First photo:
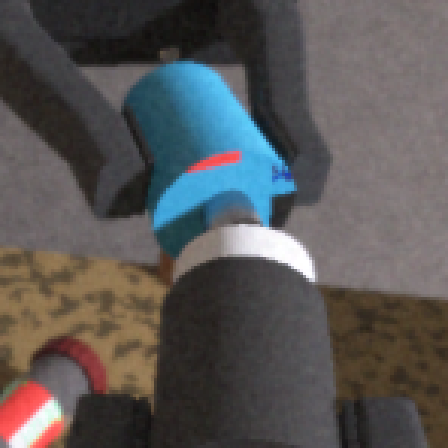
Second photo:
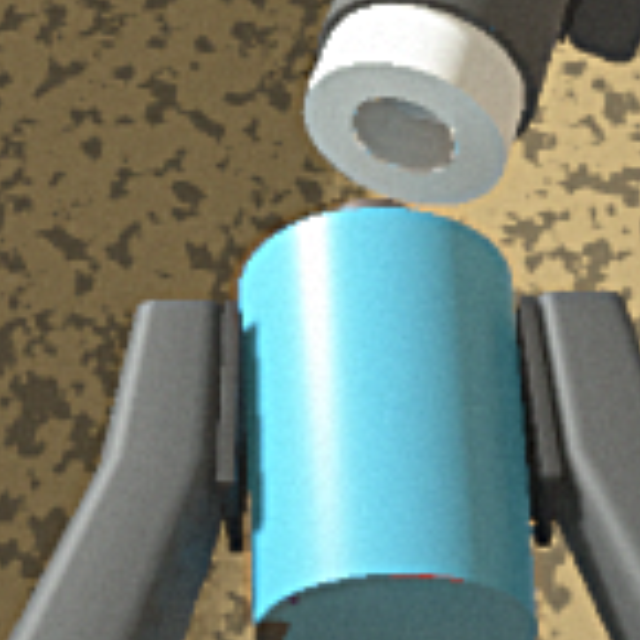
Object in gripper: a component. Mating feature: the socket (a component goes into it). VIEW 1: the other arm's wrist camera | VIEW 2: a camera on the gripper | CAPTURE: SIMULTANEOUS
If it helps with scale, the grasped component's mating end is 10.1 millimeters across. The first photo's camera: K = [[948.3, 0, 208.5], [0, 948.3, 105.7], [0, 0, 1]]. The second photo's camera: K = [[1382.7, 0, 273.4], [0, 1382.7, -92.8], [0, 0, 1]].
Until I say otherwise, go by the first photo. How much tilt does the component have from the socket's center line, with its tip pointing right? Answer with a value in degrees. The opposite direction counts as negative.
19
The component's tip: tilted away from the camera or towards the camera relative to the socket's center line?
Away
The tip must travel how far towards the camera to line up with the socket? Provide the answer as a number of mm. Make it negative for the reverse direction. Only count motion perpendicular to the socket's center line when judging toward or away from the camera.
1.4
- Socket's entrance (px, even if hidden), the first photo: (242, 278)
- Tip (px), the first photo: (240, 240)
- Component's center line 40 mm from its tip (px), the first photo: (175, 111)
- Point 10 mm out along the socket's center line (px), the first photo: (242, 238)
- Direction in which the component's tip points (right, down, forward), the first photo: [0.31, 0.56, -0.77]
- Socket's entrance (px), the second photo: (402, 136)
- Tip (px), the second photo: (372, 226)
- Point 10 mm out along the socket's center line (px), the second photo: (376, 207)
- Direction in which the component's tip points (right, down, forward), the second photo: [0.01, -0.65, 0.76]
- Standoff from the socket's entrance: 11.3 mm
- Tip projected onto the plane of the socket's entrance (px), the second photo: (402, 145)
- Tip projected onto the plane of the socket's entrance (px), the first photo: (240, 285)
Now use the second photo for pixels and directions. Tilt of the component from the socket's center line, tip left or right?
Left
